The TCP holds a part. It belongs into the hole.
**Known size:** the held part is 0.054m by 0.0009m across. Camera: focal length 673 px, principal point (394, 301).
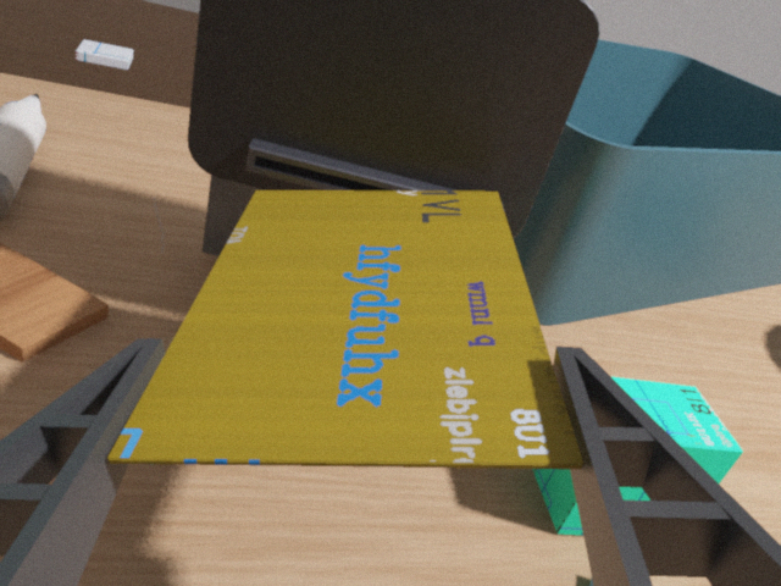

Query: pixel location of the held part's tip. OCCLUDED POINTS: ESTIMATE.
(376, 192)
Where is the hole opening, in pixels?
(376, 191)
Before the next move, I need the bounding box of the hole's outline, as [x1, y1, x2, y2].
[253, 155, 495, 226]
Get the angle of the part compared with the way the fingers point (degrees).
4°
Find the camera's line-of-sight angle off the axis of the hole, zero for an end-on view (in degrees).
23°
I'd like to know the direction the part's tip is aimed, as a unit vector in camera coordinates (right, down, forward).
[0.02, -0.50, 0.87]
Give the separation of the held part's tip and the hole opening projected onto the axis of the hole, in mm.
1.7 mm
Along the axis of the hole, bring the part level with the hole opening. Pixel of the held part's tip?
(376, 189)
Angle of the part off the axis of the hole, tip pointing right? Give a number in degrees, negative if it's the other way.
0
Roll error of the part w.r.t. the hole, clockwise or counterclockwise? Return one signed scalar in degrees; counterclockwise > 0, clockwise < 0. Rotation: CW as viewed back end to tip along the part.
15
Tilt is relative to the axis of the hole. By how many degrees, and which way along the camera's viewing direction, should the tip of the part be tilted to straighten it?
2° toward the camera
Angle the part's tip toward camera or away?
toward
